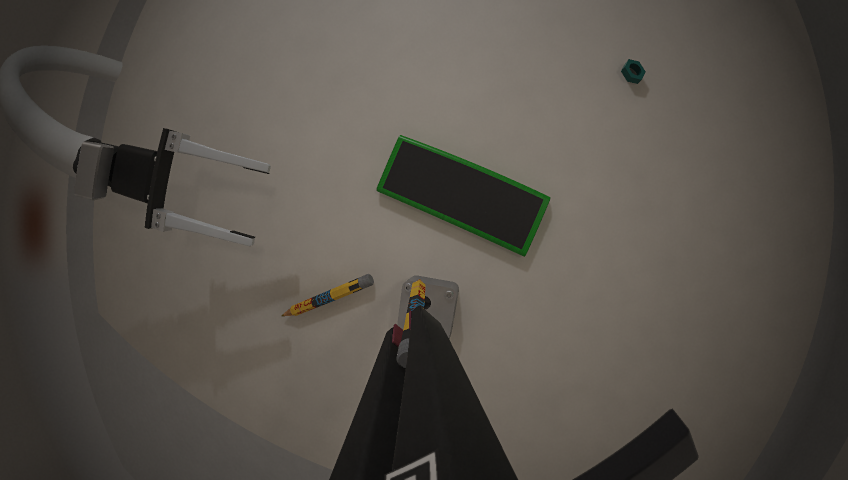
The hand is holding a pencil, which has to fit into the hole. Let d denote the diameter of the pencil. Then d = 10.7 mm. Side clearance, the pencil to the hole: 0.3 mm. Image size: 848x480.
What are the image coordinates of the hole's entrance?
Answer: (423, 302)

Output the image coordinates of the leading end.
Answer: (419, 279)

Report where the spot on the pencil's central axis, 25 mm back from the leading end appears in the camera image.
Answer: (418, 290)

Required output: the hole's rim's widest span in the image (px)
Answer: 15

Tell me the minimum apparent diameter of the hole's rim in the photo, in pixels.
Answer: 14

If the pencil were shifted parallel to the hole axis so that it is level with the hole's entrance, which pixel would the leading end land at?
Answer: (420, 278)

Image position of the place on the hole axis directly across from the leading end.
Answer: (423, 303)

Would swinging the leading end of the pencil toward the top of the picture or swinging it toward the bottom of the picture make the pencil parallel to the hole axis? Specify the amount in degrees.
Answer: 7 deg down

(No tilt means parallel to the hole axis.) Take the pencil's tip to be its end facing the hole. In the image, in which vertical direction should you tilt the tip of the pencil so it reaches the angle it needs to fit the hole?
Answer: Down

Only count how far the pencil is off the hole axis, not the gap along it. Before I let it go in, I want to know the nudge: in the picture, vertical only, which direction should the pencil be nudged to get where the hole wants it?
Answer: Down

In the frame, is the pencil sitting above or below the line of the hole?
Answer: Above

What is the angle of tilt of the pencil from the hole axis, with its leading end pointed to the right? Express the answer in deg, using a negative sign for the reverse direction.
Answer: -10

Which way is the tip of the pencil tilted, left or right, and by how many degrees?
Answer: Left, 10 degrees

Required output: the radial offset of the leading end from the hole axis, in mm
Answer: 19.0
